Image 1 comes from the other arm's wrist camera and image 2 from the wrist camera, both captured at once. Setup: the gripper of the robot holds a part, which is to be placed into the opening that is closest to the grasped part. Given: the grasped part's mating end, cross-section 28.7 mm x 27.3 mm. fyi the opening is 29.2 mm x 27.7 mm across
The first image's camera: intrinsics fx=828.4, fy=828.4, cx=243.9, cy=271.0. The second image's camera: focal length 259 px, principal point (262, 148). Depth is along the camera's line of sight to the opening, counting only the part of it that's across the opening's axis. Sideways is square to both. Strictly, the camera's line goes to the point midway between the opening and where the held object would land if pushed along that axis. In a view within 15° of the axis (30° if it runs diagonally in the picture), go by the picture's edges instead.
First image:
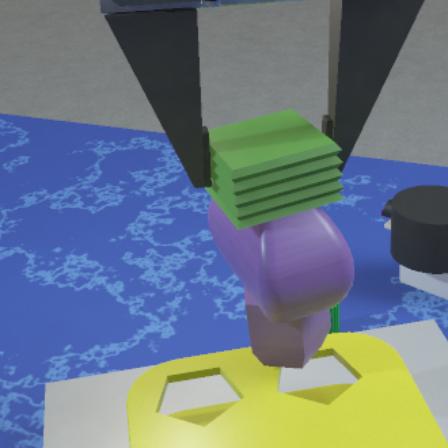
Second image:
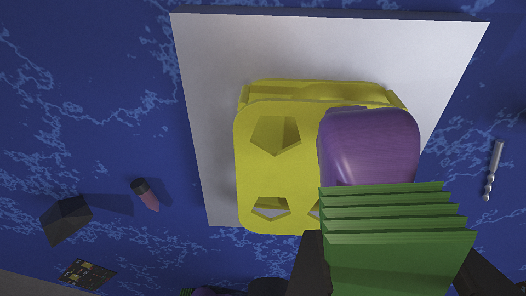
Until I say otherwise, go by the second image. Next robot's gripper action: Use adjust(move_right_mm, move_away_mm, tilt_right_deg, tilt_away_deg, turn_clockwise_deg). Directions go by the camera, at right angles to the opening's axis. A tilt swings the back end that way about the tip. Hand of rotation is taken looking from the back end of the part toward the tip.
adjust(0.3, 13.5, 2, 3, 10)
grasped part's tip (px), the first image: (288, 350)
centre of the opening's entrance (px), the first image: (316, 374)
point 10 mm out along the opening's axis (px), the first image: (315, 351)
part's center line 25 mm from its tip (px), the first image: (281, 290)
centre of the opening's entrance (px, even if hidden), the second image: (349, 138)
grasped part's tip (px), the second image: (342, 122)
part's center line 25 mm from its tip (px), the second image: (351, 152)
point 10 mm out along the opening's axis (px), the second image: (353, 149)
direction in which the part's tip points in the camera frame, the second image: [0.08, -0.60, 0.79]
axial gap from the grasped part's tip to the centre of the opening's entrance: 2.6 mm
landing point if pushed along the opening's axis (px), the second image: (341, 119)
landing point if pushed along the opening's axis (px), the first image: (289, 356)
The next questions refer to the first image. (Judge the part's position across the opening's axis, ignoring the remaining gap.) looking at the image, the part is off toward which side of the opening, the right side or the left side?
the left side
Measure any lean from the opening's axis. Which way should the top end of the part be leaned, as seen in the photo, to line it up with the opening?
Right
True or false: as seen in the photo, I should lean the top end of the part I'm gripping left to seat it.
False
